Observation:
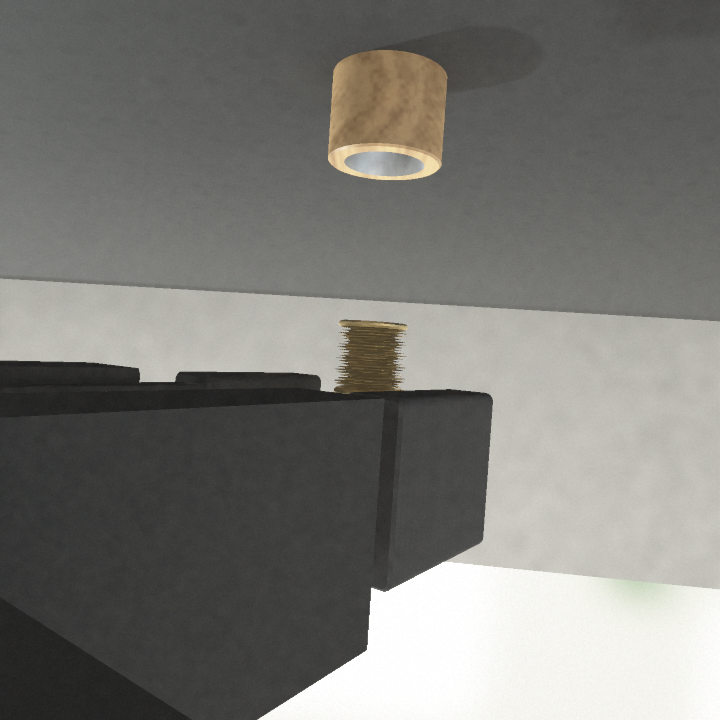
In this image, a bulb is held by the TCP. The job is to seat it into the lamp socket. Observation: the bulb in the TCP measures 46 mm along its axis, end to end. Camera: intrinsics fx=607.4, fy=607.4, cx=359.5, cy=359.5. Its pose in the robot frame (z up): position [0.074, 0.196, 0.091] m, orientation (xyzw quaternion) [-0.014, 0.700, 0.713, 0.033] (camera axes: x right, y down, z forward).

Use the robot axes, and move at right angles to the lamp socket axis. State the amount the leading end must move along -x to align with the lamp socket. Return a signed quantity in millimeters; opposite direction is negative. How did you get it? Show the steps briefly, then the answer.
Move right ≈ 0.0 mm, along [-1.00, 0.01, 0.00]
Move to the far side ≈ -0.1 mm, along [0.01, 1.00, 0.00]
x: 0.0 × -1.0 + -0.1 × 0.01 = 0.0 mm
So: 0.0
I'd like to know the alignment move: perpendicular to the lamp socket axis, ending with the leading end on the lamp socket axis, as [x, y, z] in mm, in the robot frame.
[0.0, -0.1, 0.0]
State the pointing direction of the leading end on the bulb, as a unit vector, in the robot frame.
[0.00, 0.00, -1.00]
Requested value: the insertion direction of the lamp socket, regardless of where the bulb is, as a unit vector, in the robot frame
[0.00, 0.00, -1.00]
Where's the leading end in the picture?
(373, 322)
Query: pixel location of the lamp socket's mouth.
(384, 164)
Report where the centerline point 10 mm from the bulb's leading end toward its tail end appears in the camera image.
(369, 374)
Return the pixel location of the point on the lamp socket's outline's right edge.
(424, 167)
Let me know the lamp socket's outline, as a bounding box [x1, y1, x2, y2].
[344, 151, 424, 176]
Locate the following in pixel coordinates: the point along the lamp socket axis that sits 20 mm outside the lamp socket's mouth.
(377, 268)
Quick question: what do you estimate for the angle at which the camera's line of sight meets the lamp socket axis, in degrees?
73°
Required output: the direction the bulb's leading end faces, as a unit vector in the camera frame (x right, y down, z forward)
[0.07, -1.00, -0.02]
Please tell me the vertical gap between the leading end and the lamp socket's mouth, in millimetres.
30.3 mm
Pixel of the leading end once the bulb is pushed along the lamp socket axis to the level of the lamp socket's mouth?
(384, 164)
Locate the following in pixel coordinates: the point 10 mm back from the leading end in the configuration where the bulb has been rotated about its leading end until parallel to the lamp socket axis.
(369, 374)
